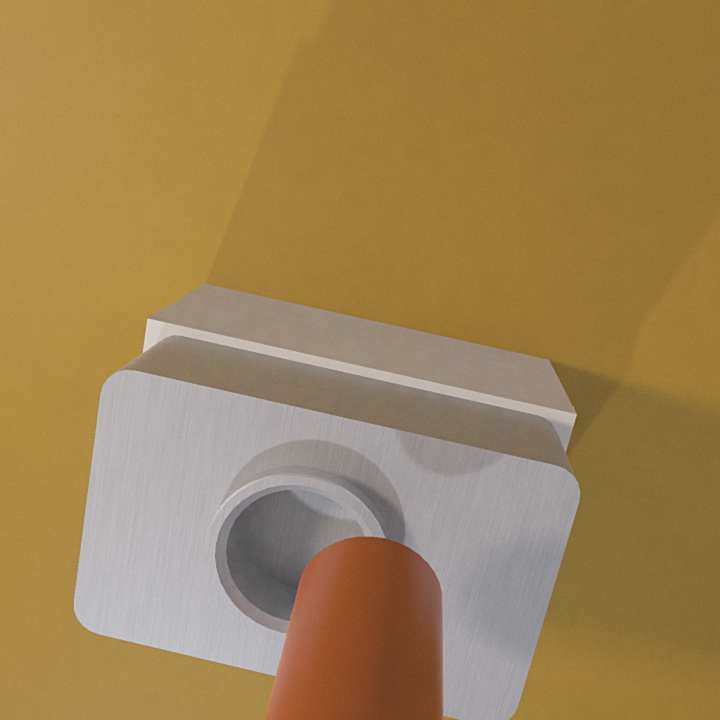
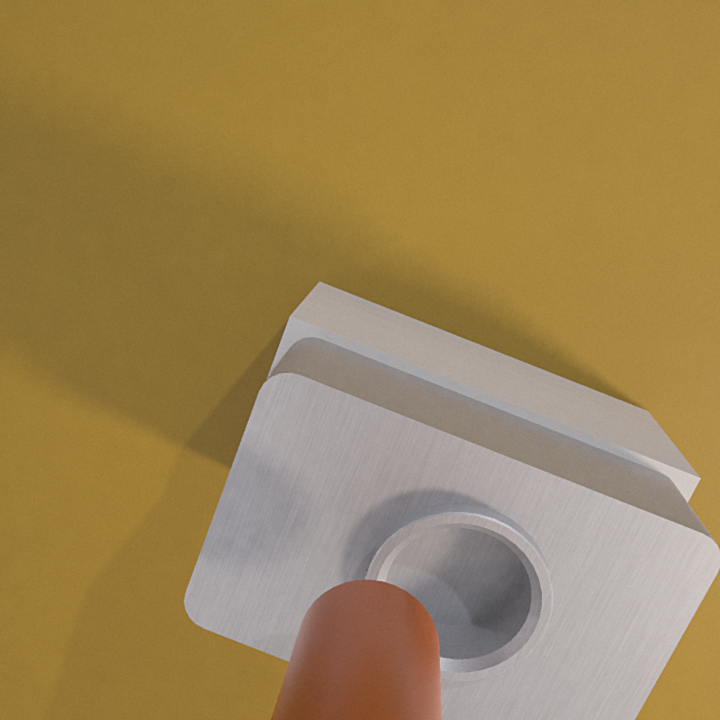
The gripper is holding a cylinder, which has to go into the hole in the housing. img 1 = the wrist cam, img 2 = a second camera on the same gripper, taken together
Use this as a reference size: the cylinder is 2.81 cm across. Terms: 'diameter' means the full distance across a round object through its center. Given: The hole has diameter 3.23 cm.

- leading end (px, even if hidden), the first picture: (370, 592)
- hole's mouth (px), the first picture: (296, 561)
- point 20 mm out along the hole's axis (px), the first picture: (279, 610)
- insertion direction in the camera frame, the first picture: [0.09, -0.25, 0.96]
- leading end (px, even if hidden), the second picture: (368, 642)
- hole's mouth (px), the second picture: (457, 599)
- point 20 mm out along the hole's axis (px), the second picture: (459, 653)
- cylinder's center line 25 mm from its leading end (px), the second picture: (359, 712)
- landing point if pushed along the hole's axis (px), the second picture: (375, 597)
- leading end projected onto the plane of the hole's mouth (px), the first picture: (376, 551)

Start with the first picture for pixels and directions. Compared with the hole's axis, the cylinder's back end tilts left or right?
right

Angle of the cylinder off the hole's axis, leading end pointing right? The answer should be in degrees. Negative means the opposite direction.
-2

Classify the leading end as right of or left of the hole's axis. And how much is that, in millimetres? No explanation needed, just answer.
right, 16.5 mm

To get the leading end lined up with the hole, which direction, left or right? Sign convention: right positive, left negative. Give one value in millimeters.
-16.5

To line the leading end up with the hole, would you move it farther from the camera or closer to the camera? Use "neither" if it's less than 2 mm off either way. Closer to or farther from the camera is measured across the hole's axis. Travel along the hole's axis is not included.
farther

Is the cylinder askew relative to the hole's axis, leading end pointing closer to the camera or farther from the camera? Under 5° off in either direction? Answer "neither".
closer

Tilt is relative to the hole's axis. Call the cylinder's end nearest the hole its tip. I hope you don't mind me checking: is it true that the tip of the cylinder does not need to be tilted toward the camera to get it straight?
Yes
